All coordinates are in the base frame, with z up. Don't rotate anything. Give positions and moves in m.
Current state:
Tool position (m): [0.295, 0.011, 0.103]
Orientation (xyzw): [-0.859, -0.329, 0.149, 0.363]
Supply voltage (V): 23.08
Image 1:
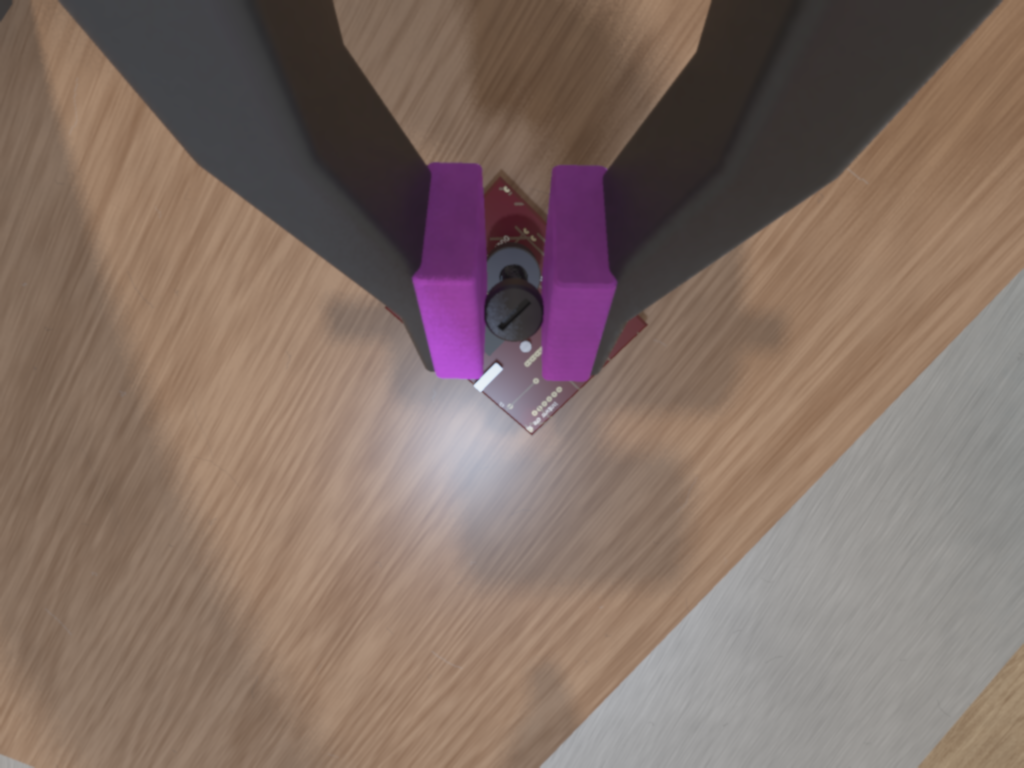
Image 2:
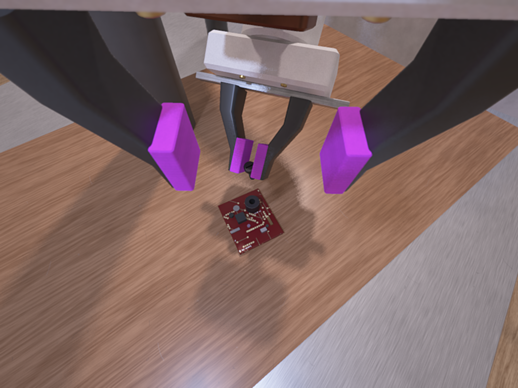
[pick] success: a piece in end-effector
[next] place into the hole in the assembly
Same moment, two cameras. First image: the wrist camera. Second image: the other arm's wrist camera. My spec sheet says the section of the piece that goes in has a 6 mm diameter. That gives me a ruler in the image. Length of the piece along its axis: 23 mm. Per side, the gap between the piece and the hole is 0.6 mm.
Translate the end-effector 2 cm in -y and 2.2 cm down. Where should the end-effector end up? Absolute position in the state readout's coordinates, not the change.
[0.295, -0.009, 0.081]
